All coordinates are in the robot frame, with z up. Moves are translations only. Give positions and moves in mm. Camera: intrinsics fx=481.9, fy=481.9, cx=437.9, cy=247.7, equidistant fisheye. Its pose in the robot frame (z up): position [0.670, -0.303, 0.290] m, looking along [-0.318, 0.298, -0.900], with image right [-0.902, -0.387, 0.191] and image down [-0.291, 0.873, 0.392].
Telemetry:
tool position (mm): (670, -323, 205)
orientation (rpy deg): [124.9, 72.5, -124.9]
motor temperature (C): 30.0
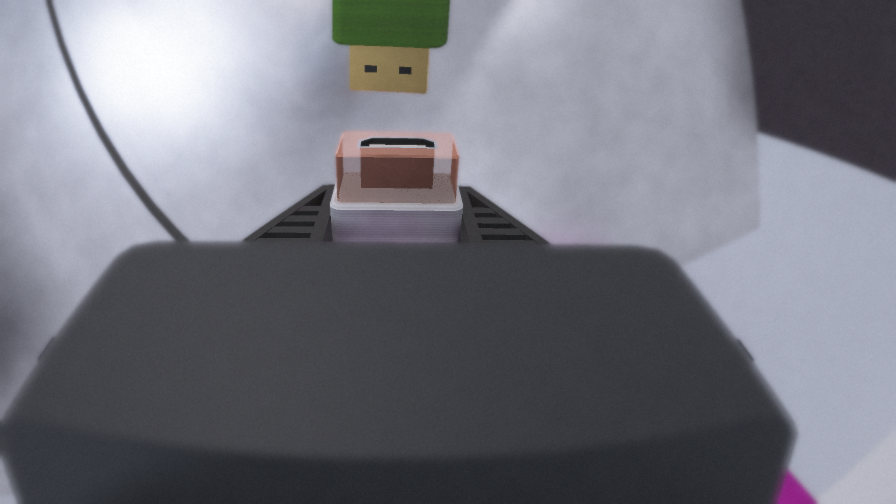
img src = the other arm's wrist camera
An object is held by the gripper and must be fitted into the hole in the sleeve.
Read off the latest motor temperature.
30.0 C

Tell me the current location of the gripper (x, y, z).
(670, -323, 205)
